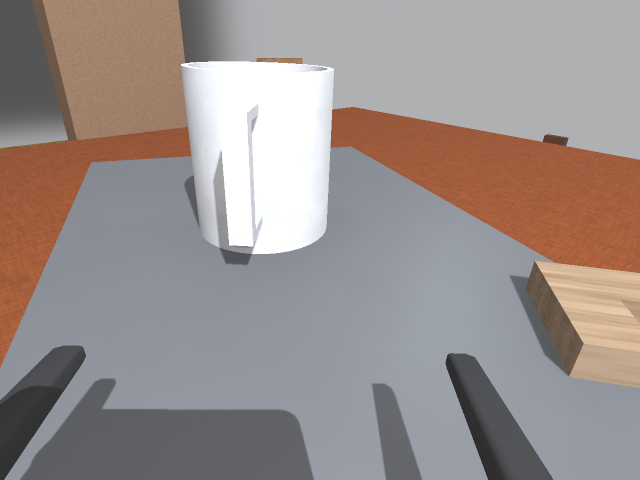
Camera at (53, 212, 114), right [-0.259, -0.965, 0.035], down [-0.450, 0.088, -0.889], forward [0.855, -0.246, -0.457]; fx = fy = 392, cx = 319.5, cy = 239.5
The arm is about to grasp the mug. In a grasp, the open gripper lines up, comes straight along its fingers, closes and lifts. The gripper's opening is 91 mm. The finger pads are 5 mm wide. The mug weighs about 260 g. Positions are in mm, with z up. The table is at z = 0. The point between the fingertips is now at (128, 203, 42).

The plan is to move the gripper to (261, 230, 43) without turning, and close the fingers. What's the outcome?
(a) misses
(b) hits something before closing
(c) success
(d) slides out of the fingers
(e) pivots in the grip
c

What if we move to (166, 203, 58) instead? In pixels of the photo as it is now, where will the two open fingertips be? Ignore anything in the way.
(102, 228) and (392, 236)

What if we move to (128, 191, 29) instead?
(141, 382) and (473, 388)

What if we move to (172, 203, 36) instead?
(120, 278) and (377, 285)
